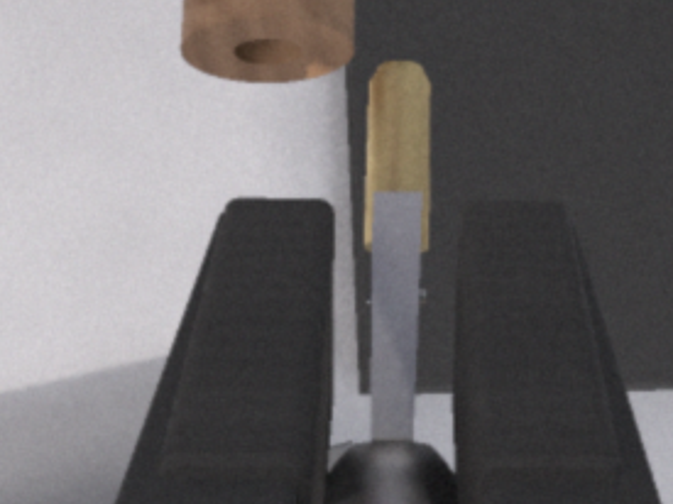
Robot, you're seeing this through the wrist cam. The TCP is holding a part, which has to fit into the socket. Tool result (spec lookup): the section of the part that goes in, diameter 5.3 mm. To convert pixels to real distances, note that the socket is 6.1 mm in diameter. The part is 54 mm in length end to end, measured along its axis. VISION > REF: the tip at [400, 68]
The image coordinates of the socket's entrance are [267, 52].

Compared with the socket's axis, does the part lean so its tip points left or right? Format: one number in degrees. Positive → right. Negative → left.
2.9
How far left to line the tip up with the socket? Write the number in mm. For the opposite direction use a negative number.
11.7
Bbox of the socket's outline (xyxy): [233, 38, 302, 65]
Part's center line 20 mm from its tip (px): [395, 299]
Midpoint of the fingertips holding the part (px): [394, 308]
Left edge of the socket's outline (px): [233, 52]
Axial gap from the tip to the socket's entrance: 1.8 mm
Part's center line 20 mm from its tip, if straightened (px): [407, 299]
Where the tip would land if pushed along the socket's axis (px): [399, 49]
